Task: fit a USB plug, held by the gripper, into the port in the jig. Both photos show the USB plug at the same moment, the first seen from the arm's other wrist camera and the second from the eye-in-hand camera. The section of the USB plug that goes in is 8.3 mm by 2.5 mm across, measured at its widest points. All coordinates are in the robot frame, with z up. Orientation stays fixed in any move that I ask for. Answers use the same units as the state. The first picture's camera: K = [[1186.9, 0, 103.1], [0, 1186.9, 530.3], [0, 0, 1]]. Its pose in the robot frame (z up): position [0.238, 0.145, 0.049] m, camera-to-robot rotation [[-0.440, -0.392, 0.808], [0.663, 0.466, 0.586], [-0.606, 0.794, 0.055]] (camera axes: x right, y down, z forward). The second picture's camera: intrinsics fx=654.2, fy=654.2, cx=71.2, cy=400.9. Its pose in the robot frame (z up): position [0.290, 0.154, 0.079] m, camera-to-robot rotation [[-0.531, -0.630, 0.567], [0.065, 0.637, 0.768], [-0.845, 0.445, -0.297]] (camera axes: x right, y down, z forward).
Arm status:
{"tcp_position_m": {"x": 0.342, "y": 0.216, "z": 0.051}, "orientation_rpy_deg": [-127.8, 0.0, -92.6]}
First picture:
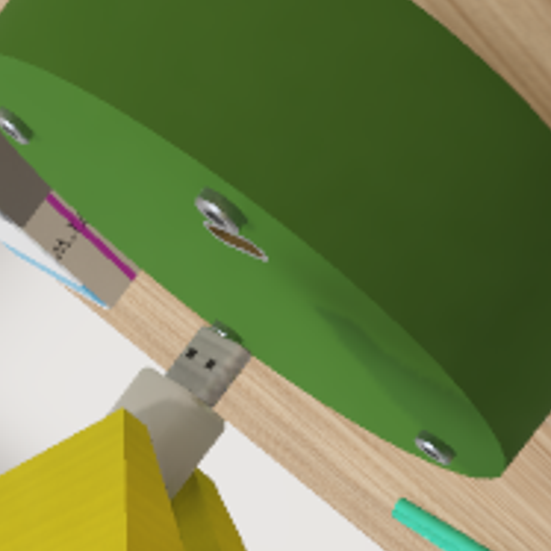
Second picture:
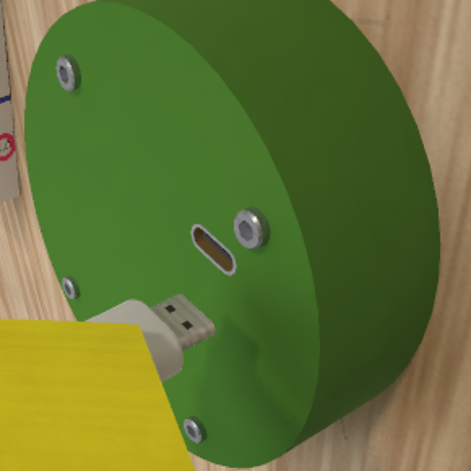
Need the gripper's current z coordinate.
0.051
